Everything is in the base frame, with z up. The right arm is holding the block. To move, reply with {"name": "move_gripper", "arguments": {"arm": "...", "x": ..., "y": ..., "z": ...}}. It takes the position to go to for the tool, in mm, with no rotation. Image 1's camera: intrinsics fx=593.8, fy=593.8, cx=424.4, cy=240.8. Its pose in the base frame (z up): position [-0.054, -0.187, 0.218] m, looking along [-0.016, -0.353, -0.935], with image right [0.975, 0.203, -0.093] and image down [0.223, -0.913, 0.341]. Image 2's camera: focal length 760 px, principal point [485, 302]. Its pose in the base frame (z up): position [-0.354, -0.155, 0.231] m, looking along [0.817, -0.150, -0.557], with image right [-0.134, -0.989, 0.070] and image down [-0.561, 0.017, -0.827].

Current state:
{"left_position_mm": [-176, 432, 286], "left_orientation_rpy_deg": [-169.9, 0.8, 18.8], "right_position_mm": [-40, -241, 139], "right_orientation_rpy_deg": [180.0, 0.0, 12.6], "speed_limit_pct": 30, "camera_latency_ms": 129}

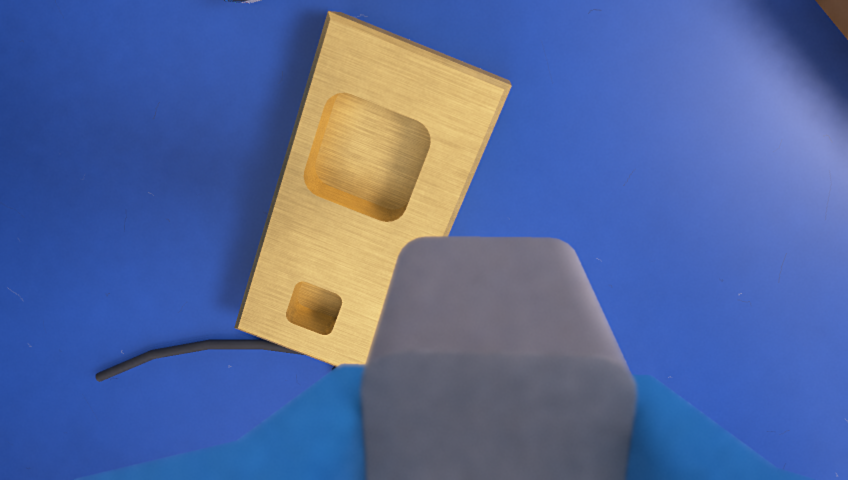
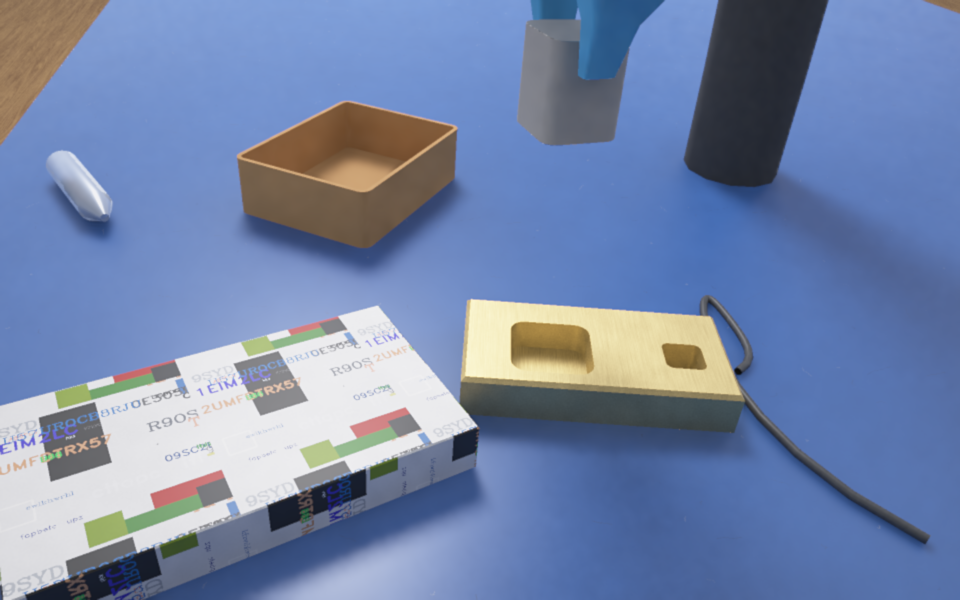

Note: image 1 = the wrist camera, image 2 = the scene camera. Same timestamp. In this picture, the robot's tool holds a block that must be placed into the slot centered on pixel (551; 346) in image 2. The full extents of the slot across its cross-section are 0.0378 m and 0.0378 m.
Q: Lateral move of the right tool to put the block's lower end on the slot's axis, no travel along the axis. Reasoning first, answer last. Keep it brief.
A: Now at [-40, -241, 139]
Move by [-43, 4, 0]
x: -40 - 43 = -83
y: -241 + 4 = -237
z: 139 + 0 = 139
=> {"name": "move_gripper", "arguments": {"arm": "right", "x": -83, "y": -237, "z": 139}}
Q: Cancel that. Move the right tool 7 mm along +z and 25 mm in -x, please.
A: {"name": "move_gripper", "arguments": {"arm": "right", "x": -65, "y": -241, "z": 146}}
